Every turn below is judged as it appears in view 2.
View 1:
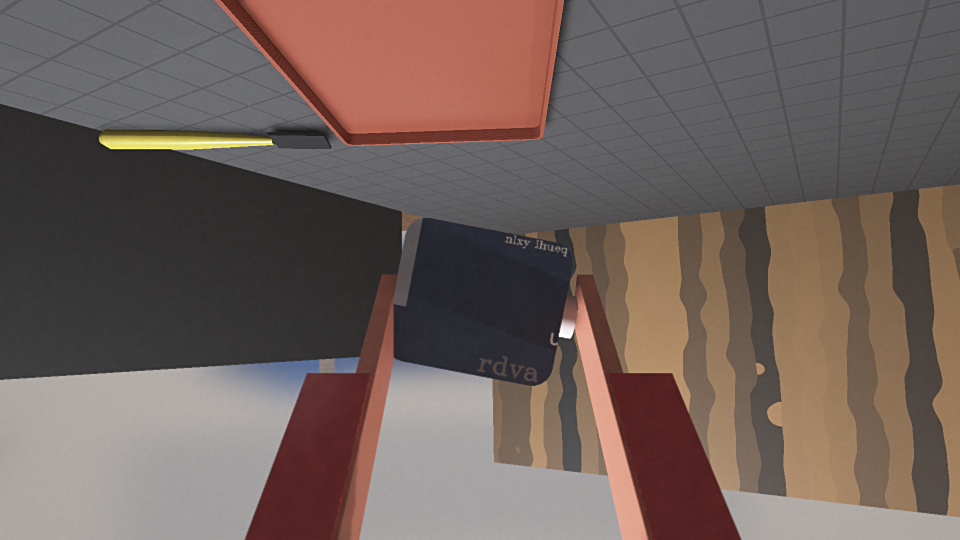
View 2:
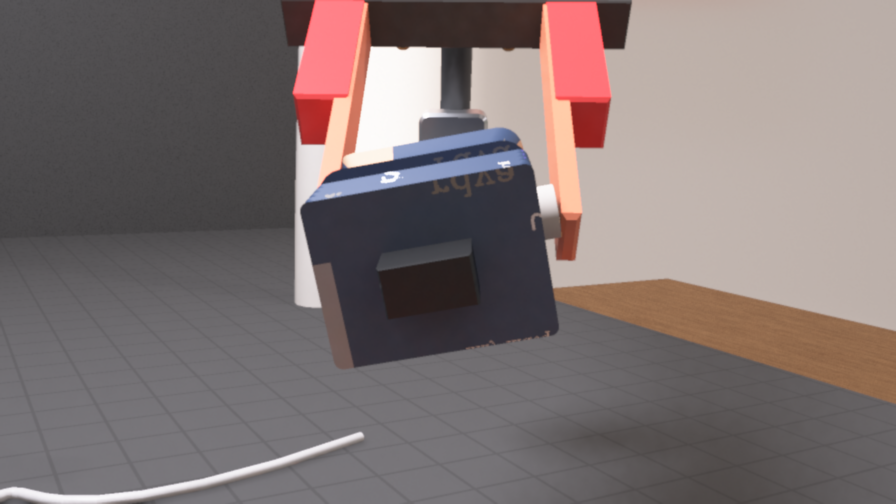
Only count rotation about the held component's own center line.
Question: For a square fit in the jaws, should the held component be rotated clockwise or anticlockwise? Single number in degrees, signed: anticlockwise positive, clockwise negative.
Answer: -11
